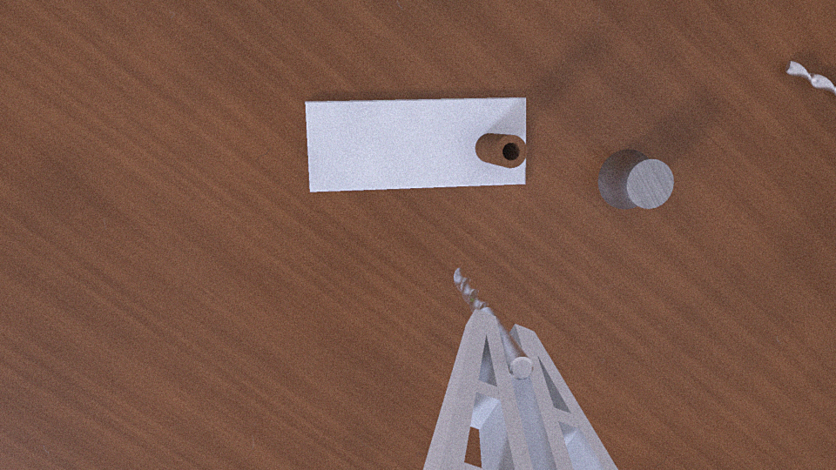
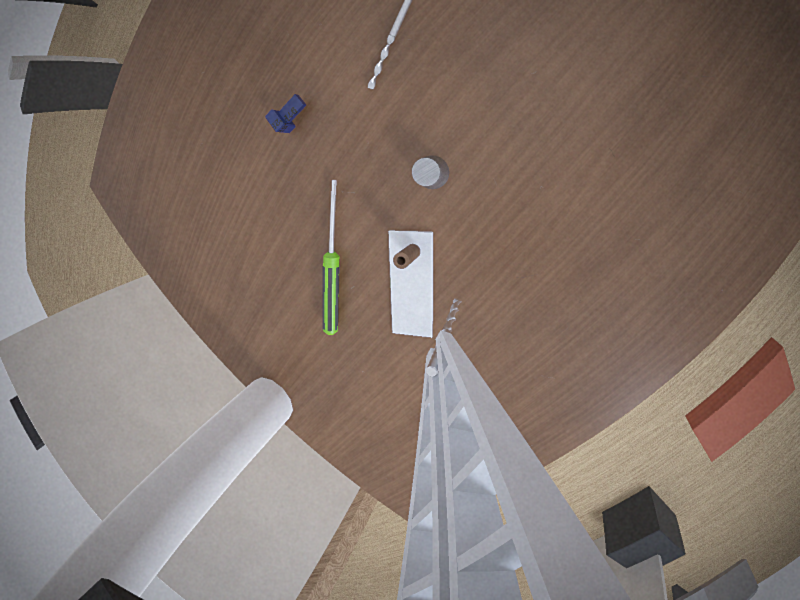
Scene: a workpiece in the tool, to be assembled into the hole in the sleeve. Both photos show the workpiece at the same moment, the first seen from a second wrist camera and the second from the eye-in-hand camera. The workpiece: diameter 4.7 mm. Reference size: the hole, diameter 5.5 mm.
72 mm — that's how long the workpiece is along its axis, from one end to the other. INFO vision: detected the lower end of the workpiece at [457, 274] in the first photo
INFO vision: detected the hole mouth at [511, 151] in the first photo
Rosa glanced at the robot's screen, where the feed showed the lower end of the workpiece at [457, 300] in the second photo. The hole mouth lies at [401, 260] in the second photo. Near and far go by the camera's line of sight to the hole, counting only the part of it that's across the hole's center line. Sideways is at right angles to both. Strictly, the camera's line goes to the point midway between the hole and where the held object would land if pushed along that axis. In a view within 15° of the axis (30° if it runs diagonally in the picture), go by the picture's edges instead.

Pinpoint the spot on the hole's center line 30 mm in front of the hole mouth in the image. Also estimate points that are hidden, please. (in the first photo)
[543, 156]
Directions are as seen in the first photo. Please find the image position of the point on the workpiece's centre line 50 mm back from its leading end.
[496, 330]
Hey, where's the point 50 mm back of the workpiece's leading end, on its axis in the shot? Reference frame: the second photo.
[442, 344]
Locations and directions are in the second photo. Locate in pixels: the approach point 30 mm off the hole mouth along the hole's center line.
[383, 274]
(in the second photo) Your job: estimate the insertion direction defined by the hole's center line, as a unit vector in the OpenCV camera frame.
[0.31, -0.33, 0.89]
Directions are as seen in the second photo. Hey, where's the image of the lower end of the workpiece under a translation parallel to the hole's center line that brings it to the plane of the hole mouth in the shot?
[460, 295]
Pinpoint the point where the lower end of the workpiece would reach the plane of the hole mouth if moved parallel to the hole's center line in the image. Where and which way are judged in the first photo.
[452, 268]
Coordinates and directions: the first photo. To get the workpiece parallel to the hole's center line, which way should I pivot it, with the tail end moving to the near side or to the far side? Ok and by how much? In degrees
Far side, 1°
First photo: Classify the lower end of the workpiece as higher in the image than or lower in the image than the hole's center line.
Lower
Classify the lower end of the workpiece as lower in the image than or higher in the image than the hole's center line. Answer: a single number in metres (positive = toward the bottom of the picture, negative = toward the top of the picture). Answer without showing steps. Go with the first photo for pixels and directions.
0.040
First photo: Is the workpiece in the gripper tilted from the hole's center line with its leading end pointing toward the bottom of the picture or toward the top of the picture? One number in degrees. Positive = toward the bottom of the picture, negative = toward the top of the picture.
-2
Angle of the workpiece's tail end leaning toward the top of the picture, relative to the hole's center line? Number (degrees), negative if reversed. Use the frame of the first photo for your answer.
-2
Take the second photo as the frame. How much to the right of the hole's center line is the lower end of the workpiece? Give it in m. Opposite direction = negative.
0.036
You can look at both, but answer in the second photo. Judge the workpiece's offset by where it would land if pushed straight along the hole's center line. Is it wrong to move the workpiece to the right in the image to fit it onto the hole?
Yes
